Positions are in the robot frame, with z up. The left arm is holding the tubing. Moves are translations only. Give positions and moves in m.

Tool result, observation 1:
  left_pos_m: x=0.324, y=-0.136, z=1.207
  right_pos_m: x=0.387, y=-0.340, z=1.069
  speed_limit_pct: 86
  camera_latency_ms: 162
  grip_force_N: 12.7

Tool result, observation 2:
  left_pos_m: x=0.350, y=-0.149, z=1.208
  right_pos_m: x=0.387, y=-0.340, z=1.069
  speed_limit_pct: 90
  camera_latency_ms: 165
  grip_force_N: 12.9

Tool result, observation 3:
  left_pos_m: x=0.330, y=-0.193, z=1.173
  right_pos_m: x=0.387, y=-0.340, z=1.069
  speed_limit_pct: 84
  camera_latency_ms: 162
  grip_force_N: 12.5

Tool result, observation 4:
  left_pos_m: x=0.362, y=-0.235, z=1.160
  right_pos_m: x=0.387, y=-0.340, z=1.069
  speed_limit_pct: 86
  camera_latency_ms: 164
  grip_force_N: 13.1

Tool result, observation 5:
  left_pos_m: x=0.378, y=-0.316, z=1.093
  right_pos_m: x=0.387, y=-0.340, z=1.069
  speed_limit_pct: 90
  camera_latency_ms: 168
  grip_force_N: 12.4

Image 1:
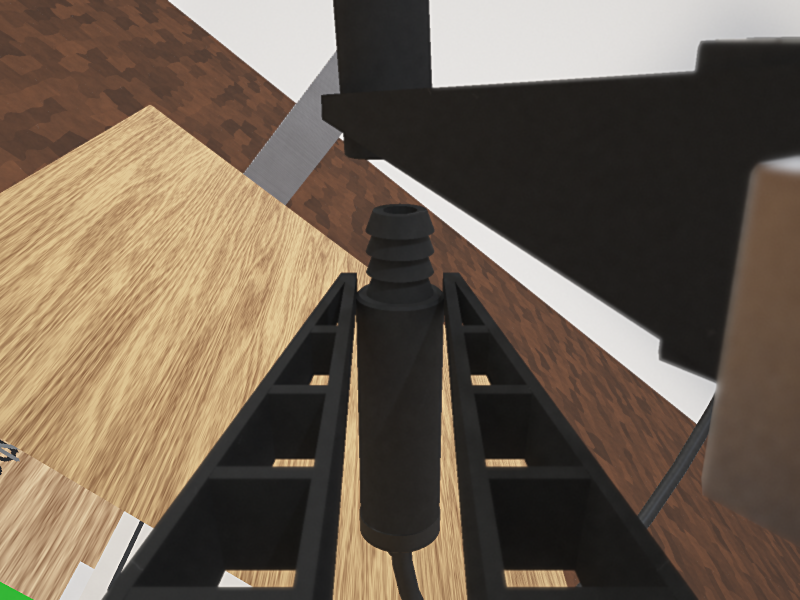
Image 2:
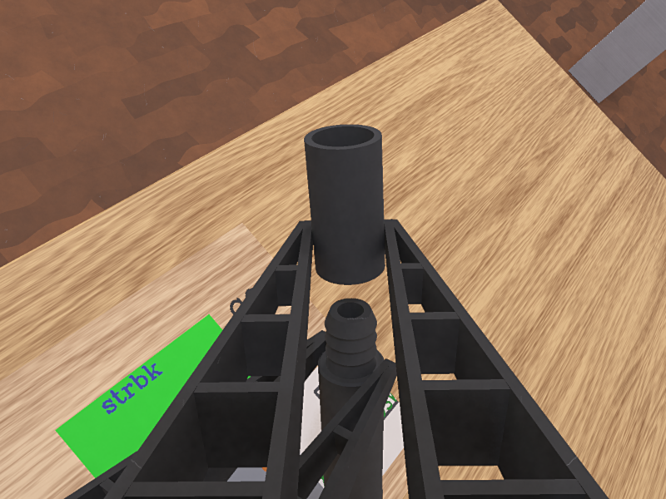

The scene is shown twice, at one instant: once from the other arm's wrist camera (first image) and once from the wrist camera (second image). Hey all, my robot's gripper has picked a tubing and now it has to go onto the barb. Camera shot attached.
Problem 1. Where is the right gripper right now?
x=0.387, y=-0.340, z=1.069
